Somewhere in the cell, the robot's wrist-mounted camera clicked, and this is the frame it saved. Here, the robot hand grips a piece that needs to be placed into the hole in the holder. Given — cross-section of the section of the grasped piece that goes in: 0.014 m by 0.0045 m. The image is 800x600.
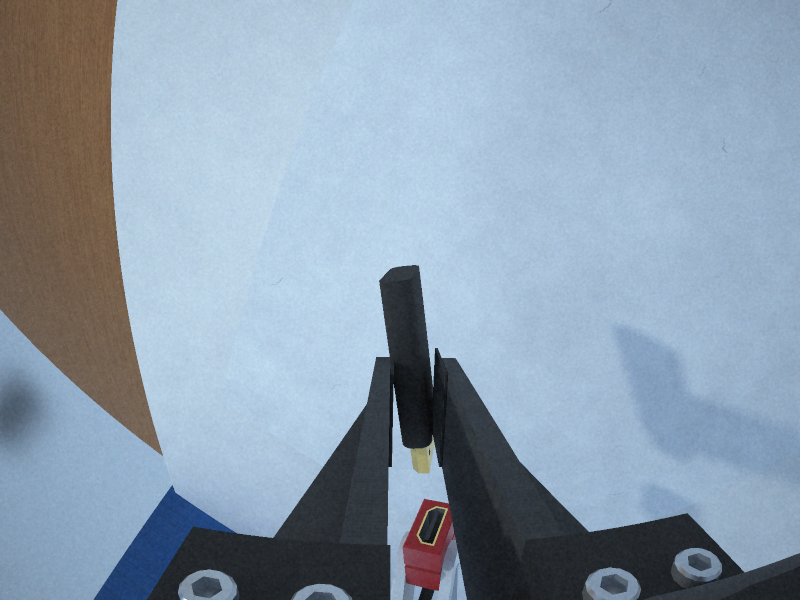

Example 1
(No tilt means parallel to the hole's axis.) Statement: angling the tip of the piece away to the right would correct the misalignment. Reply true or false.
false

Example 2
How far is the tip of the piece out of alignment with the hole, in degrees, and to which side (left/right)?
3.9 degrees, right

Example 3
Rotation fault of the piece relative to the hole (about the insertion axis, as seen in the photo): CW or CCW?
CCW

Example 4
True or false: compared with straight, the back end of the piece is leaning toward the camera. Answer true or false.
false

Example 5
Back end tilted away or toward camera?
away

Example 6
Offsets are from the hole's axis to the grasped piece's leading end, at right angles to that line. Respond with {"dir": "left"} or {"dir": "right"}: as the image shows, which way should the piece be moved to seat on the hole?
{"dir": "right"}
